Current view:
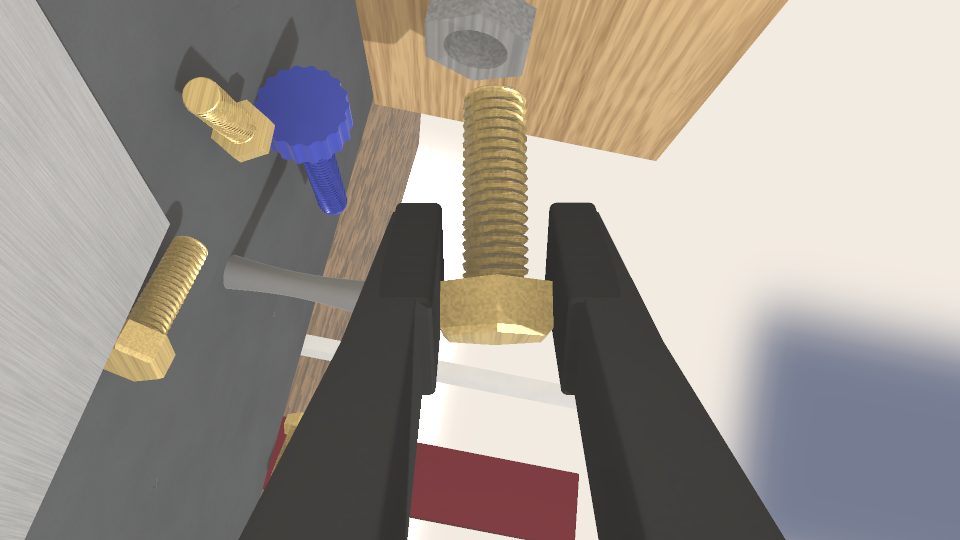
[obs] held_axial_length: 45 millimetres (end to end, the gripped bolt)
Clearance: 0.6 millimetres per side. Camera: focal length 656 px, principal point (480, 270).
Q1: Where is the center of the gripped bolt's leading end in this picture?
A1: (494, 99)
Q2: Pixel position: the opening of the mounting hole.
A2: (475, 50)
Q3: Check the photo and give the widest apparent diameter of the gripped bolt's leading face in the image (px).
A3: 61
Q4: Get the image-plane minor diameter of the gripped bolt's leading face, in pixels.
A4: 29
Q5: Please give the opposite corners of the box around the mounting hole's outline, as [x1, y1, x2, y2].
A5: [443, 30, 507, 68]
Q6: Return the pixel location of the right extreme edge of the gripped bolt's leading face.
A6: (524, 100)
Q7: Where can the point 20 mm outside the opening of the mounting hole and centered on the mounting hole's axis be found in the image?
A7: (456, 140)
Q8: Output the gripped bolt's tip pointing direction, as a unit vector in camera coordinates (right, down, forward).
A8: [0.00, -0.97, 0.22]
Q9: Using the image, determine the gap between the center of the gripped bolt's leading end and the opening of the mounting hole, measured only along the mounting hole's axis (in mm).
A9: 12.8
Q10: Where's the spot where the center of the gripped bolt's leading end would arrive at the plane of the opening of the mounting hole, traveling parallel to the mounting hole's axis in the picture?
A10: (506, 39)
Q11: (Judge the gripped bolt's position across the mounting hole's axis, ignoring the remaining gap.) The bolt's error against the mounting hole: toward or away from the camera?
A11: Toward
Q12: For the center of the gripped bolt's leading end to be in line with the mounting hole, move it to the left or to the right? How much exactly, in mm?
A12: 5.5 mm left
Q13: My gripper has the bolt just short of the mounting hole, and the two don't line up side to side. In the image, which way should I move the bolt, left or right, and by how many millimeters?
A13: Left, 5.5 mm
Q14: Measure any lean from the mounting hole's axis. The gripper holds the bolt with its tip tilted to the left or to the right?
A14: The tip is tilted to the left.
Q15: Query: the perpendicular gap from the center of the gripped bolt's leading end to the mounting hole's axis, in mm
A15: 8.1
